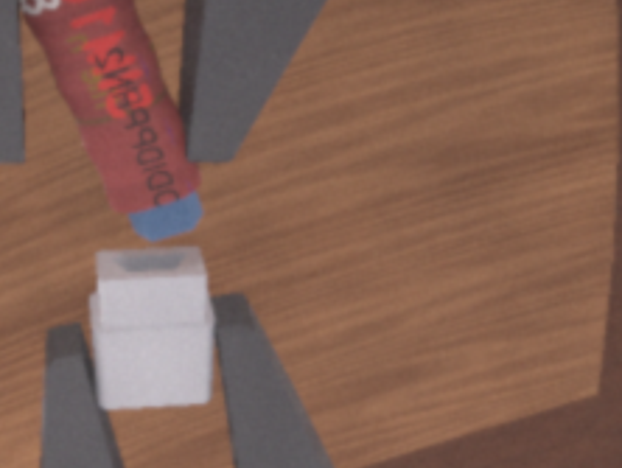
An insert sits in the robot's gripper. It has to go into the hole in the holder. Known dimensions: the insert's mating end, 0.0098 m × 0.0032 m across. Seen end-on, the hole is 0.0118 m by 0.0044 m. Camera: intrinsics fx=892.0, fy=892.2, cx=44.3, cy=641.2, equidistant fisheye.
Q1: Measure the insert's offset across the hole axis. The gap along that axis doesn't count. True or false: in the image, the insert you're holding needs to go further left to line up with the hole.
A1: True

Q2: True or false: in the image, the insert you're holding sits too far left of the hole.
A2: False

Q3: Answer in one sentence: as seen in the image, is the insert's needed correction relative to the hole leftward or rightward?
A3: Its needed correction is leftward.

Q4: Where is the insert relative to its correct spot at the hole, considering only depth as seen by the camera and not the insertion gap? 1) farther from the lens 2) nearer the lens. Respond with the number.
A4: 2

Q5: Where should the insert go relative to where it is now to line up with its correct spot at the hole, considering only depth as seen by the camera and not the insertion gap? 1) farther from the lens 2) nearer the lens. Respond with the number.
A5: 1

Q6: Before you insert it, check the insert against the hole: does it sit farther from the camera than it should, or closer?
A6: Closer

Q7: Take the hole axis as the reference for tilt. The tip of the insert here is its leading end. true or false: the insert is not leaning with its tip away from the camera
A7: false

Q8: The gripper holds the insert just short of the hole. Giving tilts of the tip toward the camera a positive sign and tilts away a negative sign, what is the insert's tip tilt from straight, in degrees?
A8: -2°

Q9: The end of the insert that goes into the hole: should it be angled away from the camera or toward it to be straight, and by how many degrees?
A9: Toward the camera, 2°

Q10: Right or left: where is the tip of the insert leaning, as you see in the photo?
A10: right

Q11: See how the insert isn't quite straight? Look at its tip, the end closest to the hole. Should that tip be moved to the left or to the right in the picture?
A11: Left
